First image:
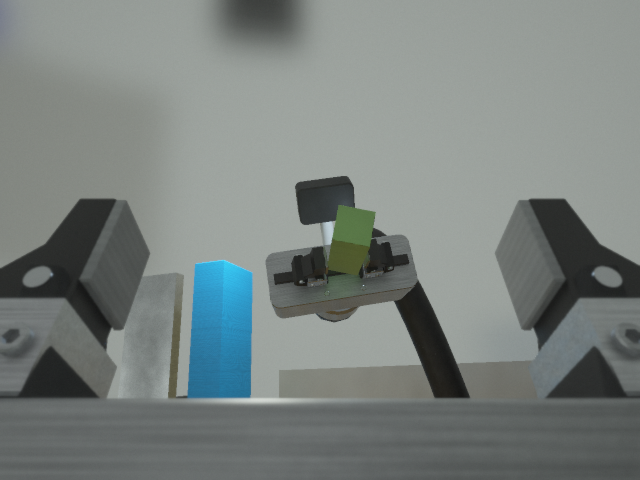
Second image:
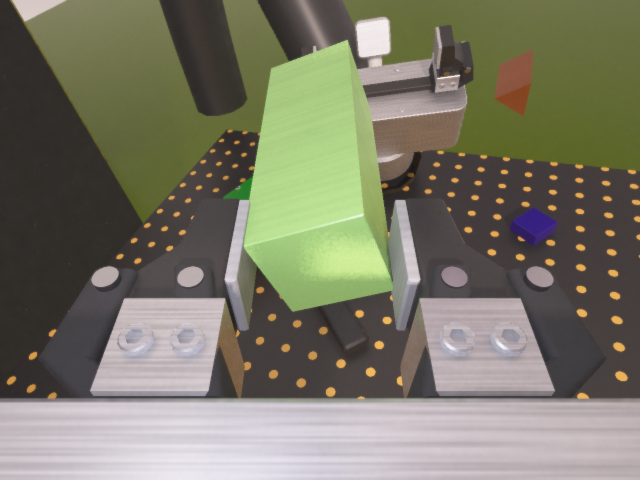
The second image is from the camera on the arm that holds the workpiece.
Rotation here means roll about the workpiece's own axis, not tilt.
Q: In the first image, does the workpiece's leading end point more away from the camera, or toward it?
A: toward
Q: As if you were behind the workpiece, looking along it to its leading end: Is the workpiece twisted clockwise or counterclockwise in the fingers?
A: counterclockwise
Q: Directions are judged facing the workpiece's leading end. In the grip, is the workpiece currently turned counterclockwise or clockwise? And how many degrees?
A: clockwise, 21°
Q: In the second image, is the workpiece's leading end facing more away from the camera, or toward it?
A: away
